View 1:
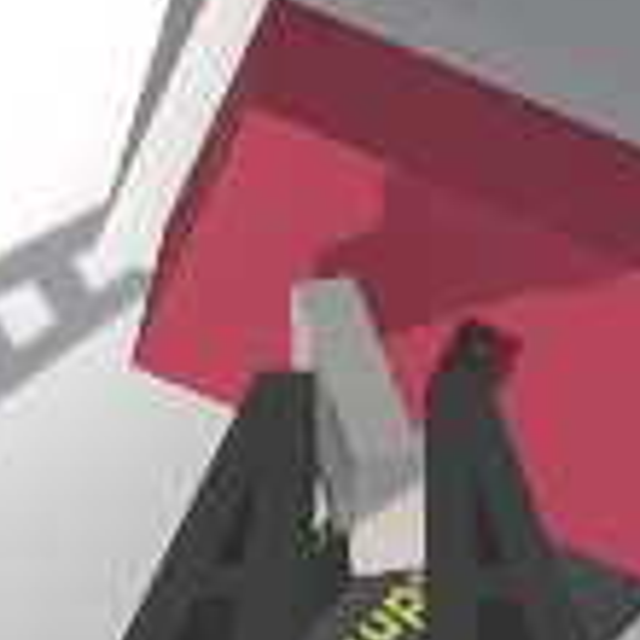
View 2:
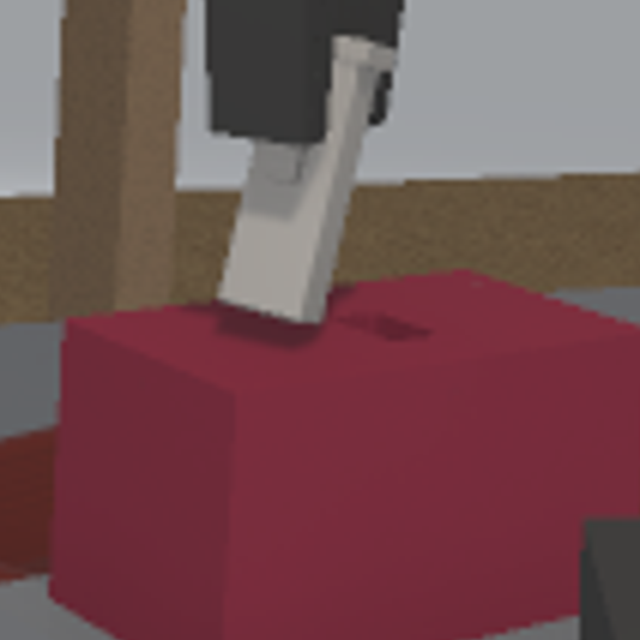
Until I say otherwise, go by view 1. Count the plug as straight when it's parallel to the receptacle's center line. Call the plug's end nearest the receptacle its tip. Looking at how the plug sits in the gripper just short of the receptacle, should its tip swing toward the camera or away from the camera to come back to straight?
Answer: Its tip should swing 4° away from the camera.

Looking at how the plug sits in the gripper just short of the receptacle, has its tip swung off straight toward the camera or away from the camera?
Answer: Its tip has swung 4° toward the camera.

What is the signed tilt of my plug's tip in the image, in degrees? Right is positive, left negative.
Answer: -14°

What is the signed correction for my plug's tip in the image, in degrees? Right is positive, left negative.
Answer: 14°

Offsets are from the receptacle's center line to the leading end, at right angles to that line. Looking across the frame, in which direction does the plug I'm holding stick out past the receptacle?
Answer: To the left.

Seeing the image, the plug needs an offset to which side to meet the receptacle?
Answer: The right

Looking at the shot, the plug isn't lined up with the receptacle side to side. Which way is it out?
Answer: Left

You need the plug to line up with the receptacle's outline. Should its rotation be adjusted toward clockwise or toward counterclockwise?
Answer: It should be adjusted toward clockwise.

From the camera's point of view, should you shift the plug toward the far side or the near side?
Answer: The far side

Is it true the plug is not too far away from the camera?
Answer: Yes

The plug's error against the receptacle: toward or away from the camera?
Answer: Toward
